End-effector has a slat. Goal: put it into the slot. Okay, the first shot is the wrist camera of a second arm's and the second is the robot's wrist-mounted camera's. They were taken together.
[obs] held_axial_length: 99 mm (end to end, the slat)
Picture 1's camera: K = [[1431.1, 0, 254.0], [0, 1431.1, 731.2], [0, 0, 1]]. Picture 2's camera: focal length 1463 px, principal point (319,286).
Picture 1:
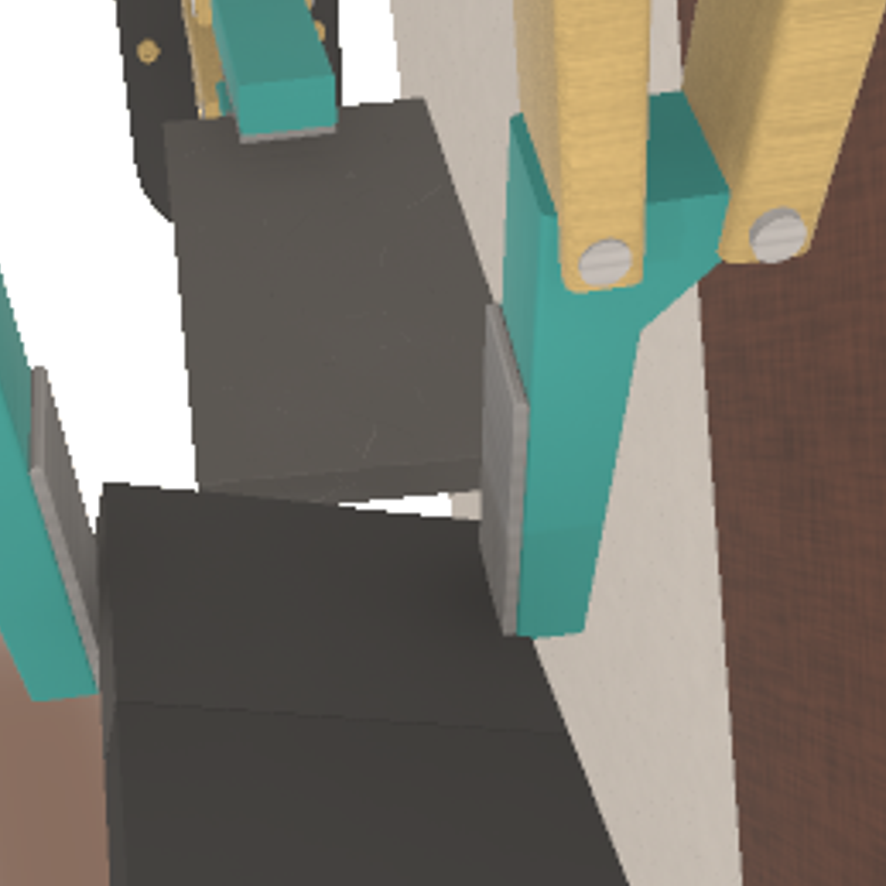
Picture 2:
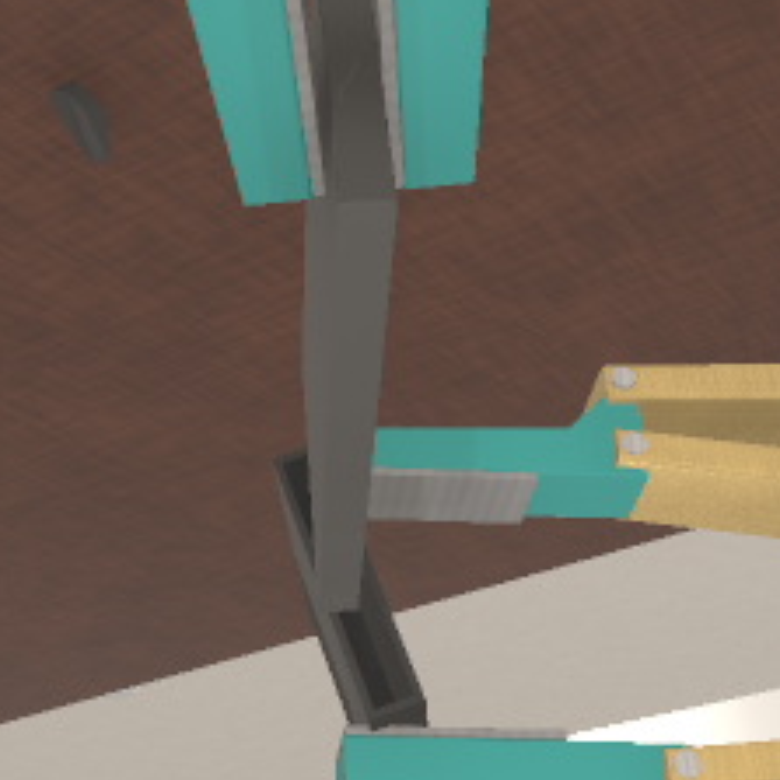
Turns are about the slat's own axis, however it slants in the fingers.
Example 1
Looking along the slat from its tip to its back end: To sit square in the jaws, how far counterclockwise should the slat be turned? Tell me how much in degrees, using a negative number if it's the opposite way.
+0.1

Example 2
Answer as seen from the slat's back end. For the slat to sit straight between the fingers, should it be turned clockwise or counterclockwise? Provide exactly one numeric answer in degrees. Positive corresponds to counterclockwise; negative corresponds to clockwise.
-0.1
